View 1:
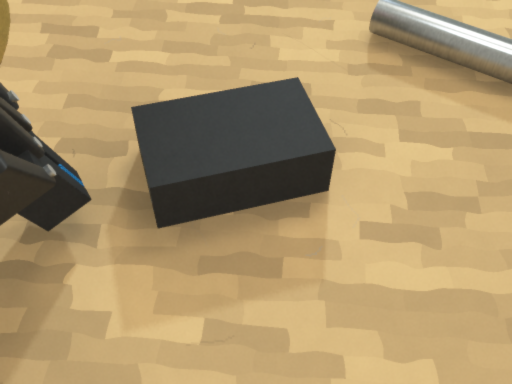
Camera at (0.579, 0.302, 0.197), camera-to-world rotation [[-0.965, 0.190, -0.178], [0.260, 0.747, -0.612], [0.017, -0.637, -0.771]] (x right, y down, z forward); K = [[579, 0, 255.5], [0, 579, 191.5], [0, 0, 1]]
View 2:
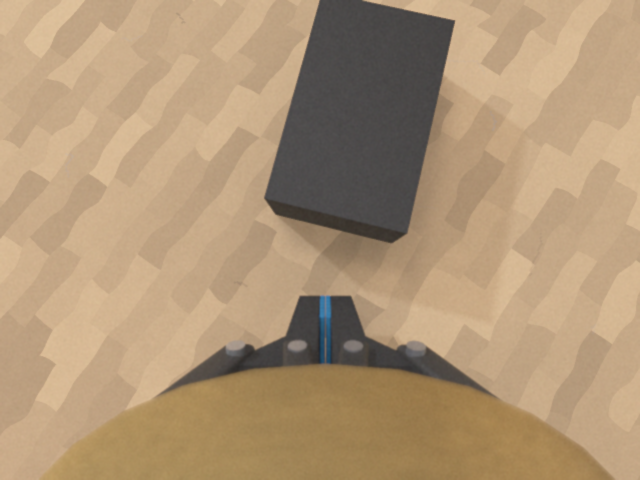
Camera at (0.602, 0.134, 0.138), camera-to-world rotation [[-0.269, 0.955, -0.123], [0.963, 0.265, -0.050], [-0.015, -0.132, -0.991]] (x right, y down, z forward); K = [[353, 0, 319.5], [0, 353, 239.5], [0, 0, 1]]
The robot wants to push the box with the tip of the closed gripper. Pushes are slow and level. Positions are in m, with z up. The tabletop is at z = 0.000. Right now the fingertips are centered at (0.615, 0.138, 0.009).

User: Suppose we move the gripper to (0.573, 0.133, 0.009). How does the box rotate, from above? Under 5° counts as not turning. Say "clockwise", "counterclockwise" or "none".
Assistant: none

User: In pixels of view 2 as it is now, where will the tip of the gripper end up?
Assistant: (343, 209)

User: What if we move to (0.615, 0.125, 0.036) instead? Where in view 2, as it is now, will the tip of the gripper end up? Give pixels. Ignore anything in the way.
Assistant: (281, 321)

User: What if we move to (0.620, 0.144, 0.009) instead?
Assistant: (338, 341)
